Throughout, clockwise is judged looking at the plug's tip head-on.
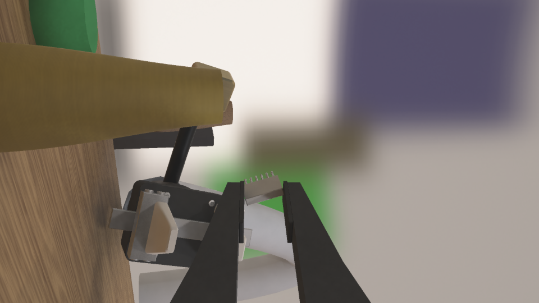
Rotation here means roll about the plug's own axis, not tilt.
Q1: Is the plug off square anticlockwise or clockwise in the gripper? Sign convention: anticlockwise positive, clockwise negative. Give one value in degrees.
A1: -15

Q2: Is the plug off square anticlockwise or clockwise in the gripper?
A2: Clockwise
